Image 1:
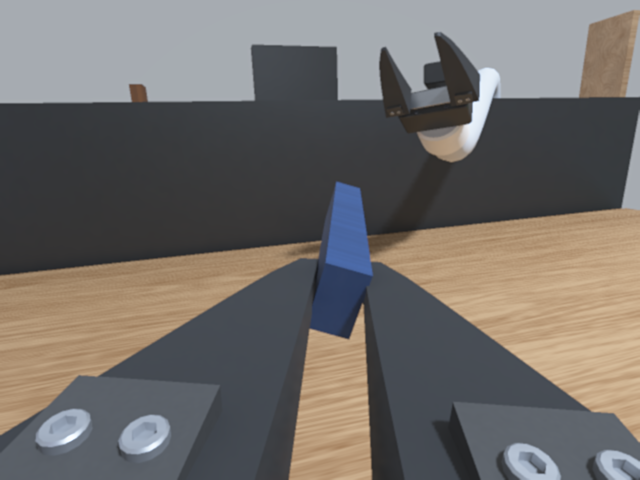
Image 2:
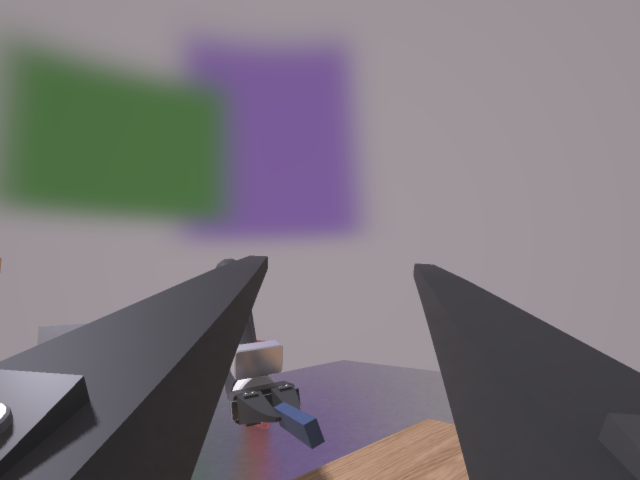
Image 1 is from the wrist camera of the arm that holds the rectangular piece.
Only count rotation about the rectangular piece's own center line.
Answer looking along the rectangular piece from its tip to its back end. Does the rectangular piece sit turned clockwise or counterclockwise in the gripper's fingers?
Counterclockwise
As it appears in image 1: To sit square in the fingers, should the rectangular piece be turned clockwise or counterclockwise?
Counterclockwise
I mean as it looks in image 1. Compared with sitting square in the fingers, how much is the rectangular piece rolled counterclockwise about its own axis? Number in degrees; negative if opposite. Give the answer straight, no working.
-14
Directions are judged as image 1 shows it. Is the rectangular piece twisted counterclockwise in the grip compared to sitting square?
No
